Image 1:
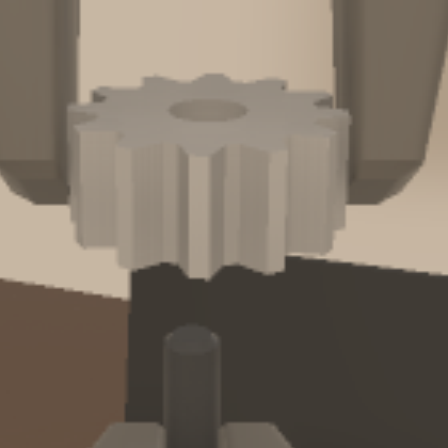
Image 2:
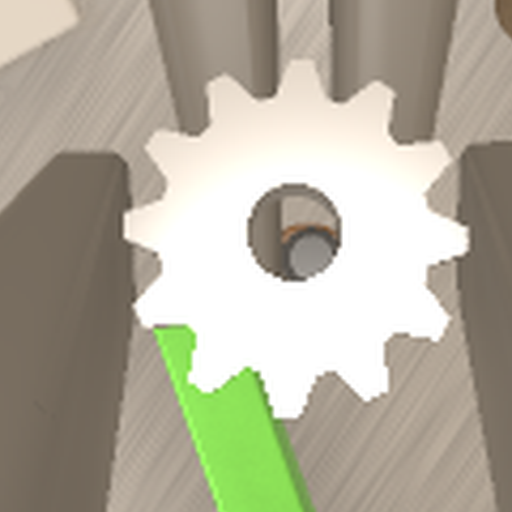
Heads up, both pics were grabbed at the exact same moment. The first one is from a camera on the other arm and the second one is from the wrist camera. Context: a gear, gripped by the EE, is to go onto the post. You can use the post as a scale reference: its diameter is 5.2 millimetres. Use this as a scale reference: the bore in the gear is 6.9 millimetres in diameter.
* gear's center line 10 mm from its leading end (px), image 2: (294, 232)
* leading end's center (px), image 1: (207, 222)
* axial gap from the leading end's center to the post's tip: 11 mm
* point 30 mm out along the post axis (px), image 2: (315, 234)
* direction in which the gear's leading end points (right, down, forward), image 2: [0.00, 0.30, 0.95]
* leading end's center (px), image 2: (295, 241)
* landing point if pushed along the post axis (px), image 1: (206, 337)
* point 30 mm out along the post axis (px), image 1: (191, 15)
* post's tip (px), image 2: (312, 258)
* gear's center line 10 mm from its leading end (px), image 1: (207, 114)
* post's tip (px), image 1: (191, 333)
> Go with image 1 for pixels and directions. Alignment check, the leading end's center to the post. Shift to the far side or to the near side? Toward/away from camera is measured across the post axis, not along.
far side
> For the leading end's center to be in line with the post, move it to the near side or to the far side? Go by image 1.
far side
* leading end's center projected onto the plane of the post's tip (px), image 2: (295, 250)
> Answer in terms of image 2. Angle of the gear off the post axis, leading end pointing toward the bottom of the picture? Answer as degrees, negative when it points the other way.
+0.3
